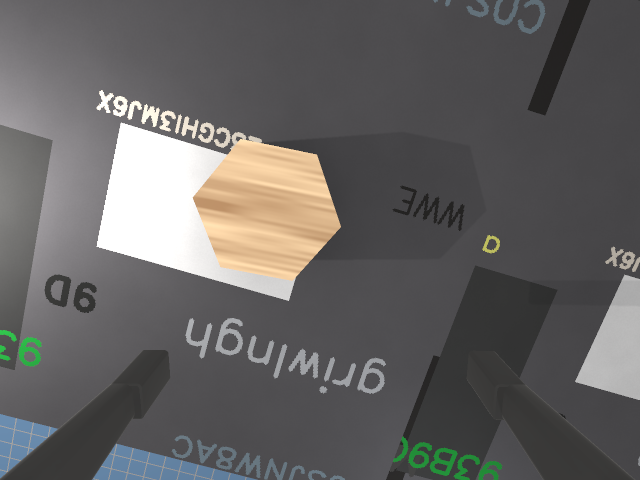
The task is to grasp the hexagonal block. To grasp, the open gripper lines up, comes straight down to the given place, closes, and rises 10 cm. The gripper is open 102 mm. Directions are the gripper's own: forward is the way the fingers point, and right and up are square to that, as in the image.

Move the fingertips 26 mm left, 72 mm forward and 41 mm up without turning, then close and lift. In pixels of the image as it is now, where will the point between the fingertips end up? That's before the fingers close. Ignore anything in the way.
(266, 217)

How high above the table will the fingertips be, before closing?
11 mm

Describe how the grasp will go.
It's held firmly, and lifts cleanly.
